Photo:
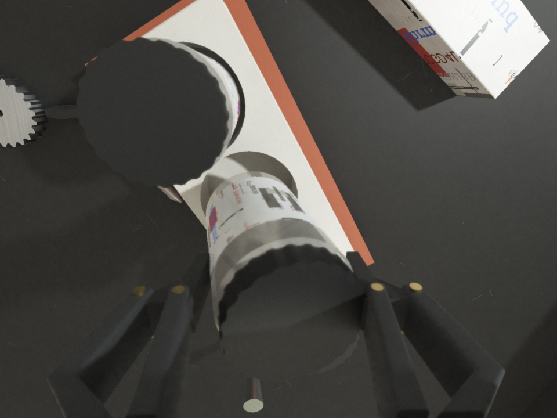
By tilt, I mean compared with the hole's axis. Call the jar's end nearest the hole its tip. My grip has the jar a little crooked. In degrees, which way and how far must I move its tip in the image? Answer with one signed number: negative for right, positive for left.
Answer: -10°
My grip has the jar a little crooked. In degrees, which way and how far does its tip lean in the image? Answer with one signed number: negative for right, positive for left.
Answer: 10°
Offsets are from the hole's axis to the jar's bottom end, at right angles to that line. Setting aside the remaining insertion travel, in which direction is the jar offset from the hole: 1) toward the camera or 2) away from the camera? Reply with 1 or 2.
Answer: 2
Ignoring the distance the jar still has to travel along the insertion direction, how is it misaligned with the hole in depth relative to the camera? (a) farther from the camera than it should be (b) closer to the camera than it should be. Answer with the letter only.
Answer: a
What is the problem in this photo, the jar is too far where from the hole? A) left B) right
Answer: B
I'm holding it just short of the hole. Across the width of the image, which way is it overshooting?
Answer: To the right.
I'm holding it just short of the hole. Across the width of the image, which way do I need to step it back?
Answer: To the left.
